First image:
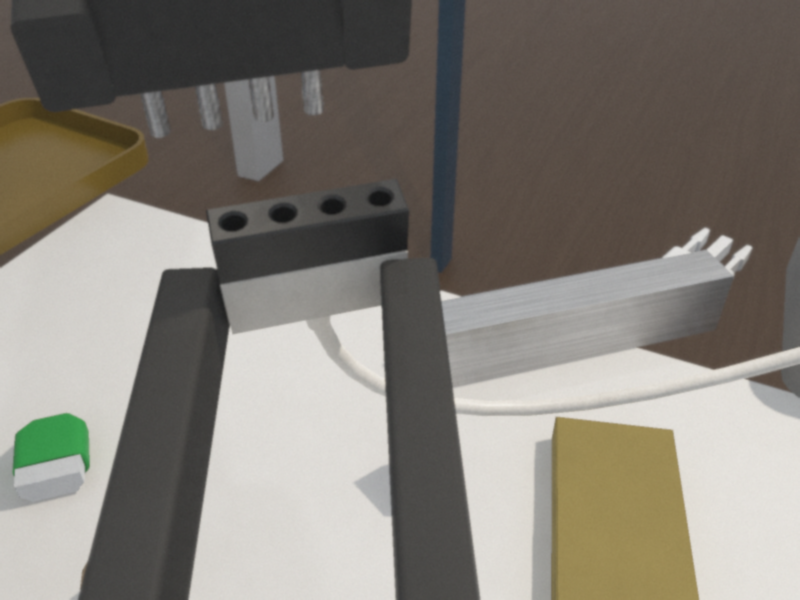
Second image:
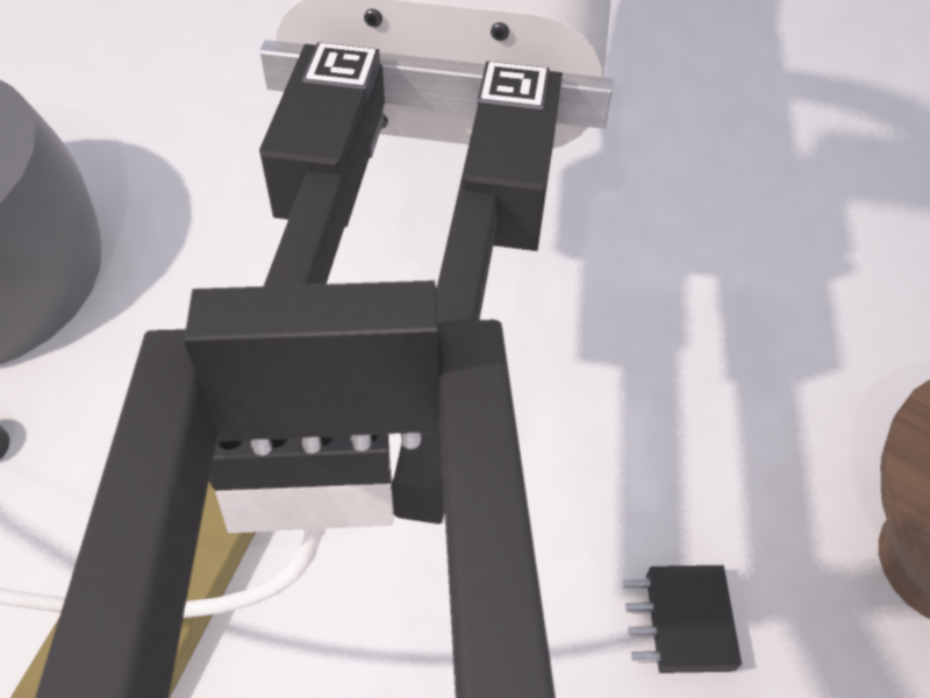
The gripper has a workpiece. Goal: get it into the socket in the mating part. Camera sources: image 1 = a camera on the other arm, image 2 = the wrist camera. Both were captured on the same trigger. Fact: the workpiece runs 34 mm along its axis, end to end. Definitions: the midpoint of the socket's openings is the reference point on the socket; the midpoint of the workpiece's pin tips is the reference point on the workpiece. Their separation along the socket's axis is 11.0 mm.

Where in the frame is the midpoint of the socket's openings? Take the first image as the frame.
(307, 208)

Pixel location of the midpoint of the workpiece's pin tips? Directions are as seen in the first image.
(238, 120)

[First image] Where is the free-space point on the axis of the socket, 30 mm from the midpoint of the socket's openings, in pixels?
(292, 44)

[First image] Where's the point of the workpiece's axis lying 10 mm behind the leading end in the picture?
(228, 61)

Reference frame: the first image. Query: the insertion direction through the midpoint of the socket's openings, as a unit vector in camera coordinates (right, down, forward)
[-0.02, 0.63, 0.77]

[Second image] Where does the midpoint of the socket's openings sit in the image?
(298, 436)

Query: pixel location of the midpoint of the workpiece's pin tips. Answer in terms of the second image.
(336, 443)

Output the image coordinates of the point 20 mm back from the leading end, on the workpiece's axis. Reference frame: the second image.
(323, 370)

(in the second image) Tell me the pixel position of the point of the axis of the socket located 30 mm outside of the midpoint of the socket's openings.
(275, 314)

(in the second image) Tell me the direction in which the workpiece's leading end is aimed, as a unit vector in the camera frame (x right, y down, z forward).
[-0.01, 0.61, 0.79]

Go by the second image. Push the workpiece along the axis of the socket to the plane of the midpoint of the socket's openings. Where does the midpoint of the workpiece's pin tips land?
(342, 483)

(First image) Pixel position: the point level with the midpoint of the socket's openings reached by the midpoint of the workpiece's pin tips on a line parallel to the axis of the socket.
(247, 173)

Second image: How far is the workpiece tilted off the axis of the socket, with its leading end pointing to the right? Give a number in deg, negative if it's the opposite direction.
+1

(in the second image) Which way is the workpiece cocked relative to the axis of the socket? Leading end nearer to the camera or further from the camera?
Further

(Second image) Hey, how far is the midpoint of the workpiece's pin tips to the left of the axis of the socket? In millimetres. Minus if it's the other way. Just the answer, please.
-6.2

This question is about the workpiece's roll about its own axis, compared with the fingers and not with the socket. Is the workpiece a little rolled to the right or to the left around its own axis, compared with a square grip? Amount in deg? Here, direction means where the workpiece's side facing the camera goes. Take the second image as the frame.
0 degrees

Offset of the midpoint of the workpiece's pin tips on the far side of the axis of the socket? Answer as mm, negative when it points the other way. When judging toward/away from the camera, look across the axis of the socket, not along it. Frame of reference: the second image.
-11.9

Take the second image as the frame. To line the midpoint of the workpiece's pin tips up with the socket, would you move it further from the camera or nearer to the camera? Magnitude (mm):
11.9 mm further
